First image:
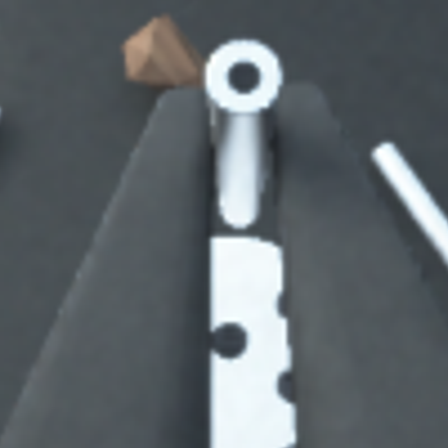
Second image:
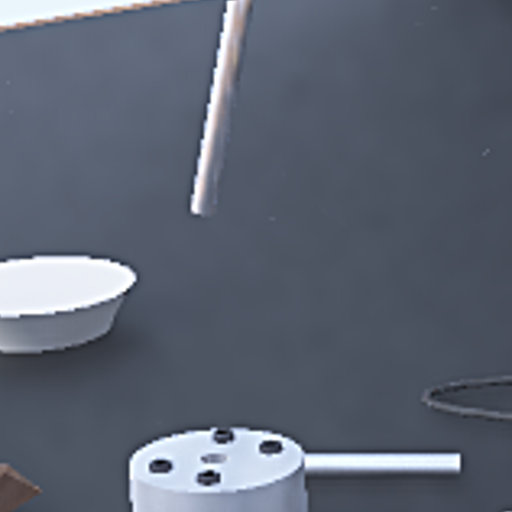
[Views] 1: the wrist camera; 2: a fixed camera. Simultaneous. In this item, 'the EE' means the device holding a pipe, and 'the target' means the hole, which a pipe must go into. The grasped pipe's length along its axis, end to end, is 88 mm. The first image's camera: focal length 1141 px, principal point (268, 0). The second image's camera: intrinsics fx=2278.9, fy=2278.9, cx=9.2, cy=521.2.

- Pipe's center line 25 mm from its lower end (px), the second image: (219, 117)
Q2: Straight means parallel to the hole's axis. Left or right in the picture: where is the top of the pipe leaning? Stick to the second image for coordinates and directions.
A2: Right
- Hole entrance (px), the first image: (230, 340)
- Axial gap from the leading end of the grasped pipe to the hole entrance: 0.0660 m
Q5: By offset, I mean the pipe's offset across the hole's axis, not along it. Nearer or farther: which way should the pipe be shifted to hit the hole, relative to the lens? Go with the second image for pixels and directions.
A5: Nearer
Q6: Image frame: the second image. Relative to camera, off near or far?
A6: Far
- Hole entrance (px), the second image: (214, 458)
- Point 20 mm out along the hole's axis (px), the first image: (227, 309)
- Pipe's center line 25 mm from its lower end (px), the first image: (241, 184)
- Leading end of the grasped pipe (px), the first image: (240, 206)
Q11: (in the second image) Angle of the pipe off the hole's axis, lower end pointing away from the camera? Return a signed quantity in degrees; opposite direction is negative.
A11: +9.1
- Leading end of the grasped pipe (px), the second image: (202, 210)
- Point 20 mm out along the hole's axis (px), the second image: (210, 386)
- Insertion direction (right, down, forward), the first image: [0.00, 0.54, 0.84]
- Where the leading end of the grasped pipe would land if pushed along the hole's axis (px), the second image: (217, 453)
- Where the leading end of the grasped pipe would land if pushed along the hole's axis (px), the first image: (246, 331)
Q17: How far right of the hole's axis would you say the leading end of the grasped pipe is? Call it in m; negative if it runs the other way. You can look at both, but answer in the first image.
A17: +0.0034
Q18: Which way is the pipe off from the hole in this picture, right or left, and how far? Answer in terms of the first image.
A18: Right, 3.4 mm
